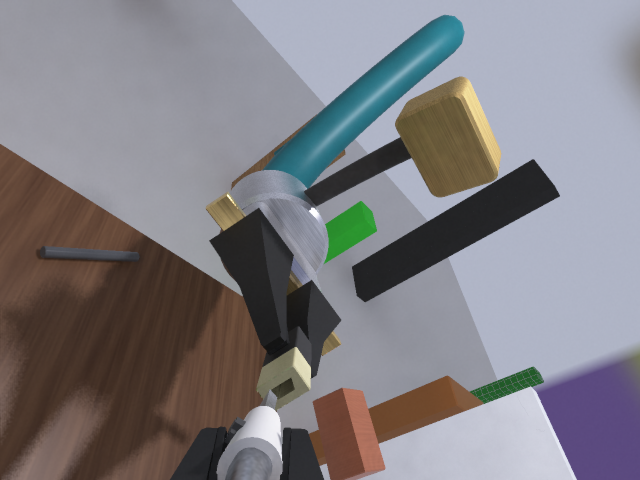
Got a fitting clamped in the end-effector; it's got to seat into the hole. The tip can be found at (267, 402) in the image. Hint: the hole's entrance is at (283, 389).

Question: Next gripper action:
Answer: Tilt the fitting's rear end 6.0 degrees further from the camera, pivoting on its tip. Roll it 25.2 degrees clockwise, as seen from its rear end. Shift the fitting 4 mm to the right. Then push it straight in.
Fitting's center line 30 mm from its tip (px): (253, 455)
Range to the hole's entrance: 15.2 cm
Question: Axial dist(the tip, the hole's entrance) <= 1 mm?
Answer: No
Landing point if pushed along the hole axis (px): (271, 386)
